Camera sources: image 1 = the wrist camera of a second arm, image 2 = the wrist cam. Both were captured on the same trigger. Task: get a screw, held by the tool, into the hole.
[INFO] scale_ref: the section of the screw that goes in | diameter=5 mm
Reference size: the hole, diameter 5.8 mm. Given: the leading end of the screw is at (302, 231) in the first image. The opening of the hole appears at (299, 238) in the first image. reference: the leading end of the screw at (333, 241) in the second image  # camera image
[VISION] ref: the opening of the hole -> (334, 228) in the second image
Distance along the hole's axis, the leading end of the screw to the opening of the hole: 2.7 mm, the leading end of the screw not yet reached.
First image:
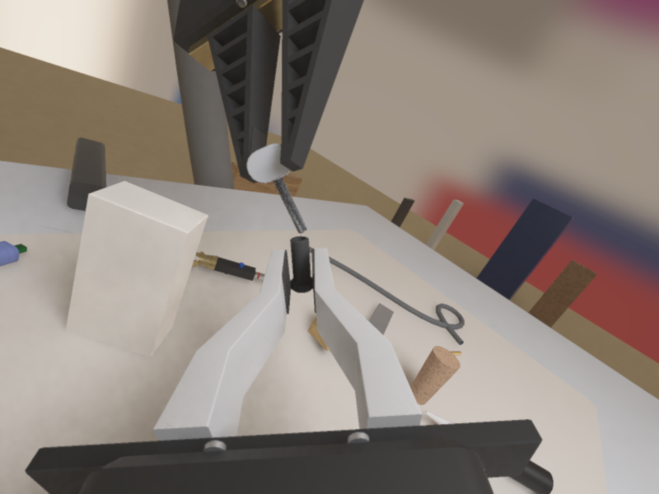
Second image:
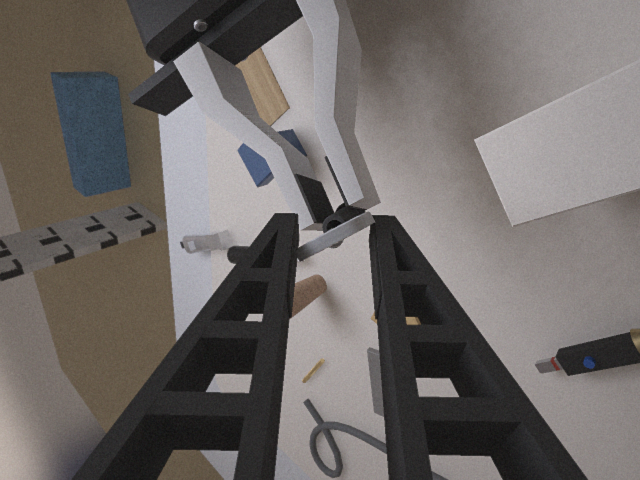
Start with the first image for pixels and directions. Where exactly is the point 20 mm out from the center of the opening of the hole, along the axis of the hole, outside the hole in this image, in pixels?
(296, 197)
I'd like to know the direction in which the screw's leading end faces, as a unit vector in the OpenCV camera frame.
[0.37, 0.82, 0.43]
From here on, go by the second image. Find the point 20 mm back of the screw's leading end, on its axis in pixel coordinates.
(334, 238)
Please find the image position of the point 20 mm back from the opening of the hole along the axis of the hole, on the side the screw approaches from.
(317, 241)
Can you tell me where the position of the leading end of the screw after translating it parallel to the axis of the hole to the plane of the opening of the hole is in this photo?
(335, 239)
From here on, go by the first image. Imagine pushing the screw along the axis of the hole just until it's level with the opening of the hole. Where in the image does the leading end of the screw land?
(303, 236)
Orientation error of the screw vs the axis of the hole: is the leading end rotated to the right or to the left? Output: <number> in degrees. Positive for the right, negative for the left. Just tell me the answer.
21
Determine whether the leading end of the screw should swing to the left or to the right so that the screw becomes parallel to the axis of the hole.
Left
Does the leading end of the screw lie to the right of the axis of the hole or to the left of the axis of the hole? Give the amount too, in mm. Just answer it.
1.8 mm right
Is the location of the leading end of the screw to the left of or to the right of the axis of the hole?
Right
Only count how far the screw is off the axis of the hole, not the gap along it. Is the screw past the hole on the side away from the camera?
Yes
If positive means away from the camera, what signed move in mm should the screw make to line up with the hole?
-3.2 mm
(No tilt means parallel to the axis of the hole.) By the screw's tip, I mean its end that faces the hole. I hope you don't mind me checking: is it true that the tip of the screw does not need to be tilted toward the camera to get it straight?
No
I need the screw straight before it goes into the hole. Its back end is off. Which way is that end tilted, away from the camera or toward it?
Toward the camera.
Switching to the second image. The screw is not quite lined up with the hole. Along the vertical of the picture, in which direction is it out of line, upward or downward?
Downward
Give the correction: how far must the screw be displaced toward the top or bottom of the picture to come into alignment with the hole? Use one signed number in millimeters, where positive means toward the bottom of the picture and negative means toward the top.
-3.7 mm
